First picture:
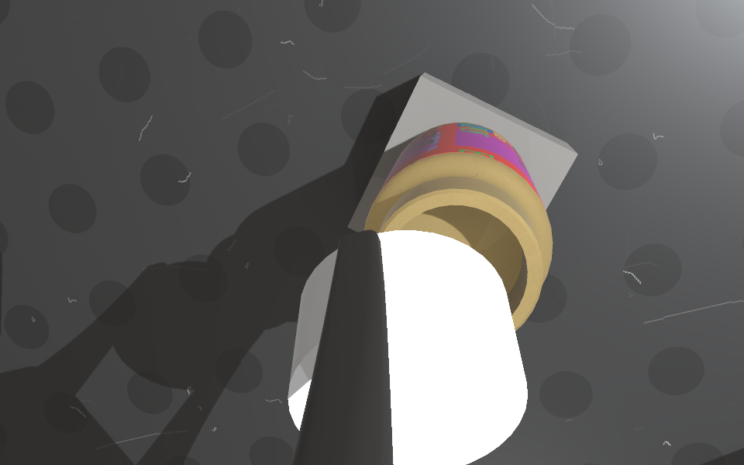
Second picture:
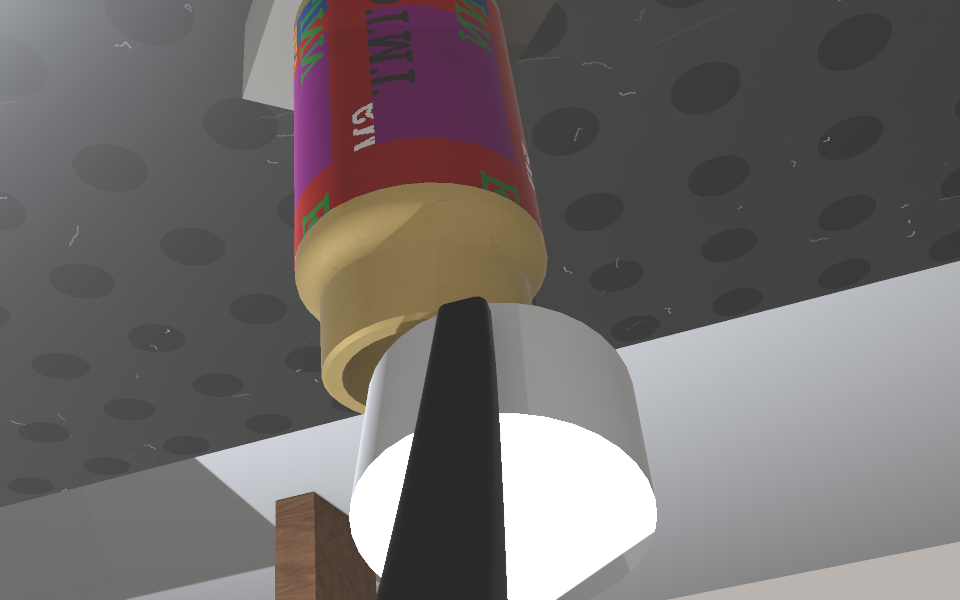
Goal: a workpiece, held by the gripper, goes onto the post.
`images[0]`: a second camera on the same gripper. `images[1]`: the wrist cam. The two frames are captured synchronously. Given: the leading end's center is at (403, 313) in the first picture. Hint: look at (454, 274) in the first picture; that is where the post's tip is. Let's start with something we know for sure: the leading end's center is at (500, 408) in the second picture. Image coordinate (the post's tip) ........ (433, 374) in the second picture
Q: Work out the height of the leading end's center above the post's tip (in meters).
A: 0.0125
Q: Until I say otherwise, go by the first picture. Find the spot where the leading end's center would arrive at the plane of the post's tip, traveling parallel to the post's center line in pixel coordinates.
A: (407, 295)
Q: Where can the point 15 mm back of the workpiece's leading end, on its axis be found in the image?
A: (405, 357)
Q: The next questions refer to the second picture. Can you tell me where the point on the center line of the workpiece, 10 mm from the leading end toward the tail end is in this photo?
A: (501, 446)
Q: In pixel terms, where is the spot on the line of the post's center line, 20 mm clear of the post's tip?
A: (442, 465)
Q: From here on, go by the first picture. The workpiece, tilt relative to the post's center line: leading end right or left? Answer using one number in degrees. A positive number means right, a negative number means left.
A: -8.7
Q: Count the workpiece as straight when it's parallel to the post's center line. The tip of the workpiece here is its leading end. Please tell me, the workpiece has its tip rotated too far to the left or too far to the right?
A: Too far to the left.
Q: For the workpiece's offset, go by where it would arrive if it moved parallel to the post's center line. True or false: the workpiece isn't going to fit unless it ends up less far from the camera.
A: True
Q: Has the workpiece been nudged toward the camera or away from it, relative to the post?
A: Away from it
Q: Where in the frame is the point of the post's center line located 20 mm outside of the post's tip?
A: (453, 302)
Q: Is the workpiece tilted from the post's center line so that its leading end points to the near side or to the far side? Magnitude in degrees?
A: 20.0° to the near side
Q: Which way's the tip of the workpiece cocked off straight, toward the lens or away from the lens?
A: Toward
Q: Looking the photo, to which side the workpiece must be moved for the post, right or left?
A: Right
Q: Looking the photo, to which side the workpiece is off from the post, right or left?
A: Left
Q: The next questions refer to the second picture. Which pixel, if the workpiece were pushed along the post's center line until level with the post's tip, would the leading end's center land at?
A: (492, 352)
